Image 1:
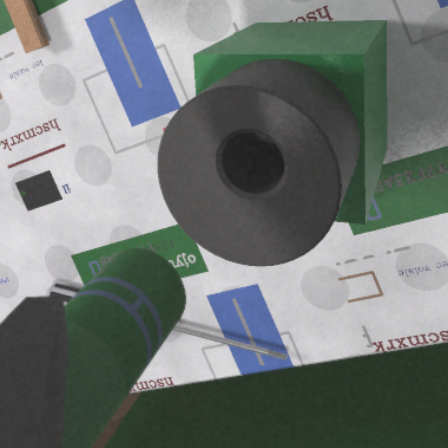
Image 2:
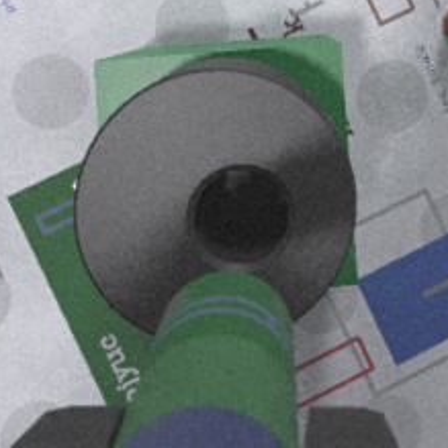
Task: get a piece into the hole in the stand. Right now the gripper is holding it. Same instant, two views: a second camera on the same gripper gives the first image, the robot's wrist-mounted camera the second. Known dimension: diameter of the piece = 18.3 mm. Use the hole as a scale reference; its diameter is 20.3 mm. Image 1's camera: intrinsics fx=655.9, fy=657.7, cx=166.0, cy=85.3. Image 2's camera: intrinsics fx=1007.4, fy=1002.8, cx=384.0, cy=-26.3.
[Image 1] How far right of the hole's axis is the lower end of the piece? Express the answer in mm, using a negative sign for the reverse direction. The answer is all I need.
0.0
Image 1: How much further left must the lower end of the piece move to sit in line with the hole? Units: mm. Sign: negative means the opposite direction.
0.0
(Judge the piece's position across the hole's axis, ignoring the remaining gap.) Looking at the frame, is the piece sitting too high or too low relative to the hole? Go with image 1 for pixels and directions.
Too high
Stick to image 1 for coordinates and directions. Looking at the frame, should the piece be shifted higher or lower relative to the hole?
Lower
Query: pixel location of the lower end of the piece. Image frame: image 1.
(145, 288)
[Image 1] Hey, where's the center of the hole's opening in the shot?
(251, 164)
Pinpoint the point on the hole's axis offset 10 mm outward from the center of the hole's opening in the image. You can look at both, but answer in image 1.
(242, 175)
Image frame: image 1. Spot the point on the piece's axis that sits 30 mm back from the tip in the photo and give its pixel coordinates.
(68, 380)
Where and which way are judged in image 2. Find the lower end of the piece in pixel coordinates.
(226, 337)
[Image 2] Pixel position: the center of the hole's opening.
(241, 218)
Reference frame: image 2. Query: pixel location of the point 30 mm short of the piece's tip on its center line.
(212, 428)
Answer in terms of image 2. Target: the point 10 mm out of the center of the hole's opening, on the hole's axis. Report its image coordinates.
(239, 228)
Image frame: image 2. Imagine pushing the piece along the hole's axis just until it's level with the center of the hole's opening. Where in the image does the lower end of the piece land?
(244, 218)
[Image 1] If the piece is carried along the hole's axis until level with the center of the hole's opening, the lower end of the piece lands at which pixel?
(251, 162)
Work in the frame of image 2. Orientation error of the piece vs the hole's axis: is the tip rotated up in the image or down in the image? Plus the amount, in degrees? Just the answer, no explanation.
0°
